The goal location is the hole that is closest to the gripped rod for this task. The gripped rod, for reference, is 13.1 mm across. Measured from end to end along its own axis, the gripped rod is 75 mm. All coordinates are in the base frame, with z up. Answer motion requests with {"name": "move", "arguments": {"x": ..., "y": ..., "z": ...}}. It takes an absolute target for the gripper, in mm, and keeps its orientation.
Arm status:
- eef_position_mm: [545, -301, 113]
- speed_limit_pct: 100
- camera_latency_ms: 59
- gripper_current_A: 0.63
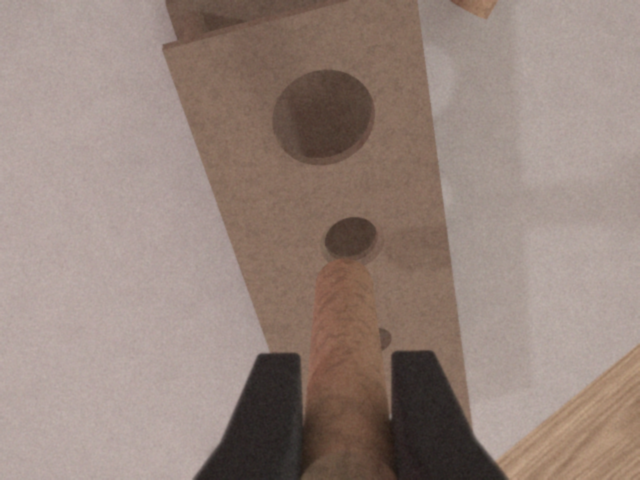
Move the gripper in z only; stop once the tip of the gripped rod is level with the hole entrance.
{"name": "move", "arguments": {"x": 545, "y": -301, "z": 91}}
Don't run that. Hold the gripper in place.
{"name": "move", "arguments": {"x": 545, "y": -301, "z": 113}}
